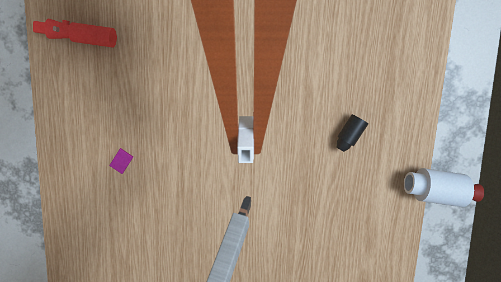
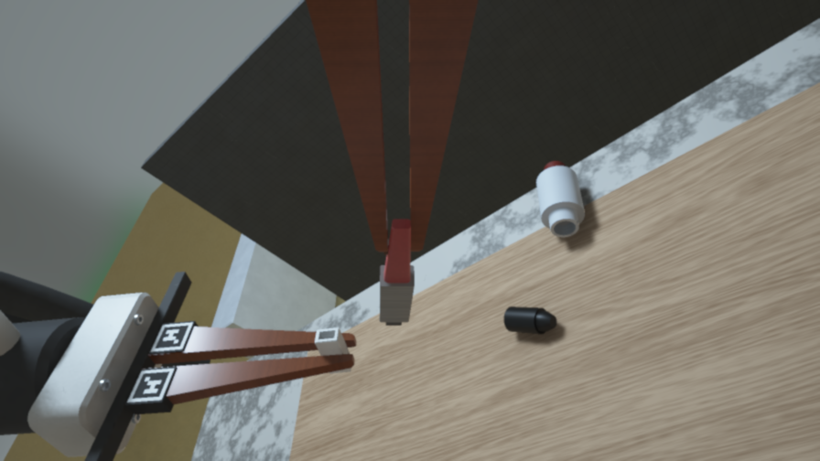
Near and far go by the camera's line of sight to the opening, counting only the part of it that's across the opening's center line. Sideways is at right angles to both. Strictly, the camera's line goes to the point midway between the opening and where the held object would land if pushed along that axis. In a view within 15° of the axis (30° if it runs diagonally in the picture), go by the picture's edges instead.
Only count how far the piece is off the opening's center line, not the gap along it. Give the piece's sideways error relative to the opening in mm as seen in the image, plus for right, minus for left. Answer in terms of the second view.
+27.3 mm
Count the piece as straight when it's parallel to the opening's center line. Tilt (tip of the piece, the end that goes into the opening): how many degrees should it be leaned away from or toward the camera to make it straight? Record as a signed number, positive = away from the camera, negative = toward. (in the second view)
-22°
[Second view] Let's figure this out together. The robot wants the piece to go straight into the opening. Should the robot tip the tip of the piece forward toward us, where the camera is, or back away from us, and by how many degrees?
Forward toward us, 22 degrees.
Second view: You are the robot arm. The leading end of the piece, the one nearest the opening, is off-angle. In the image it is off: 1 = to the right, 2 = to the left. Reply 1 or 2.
2
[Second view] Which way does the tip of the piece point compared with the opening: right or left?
Left
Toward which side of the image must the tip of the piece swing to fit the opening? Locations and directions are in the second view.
Right
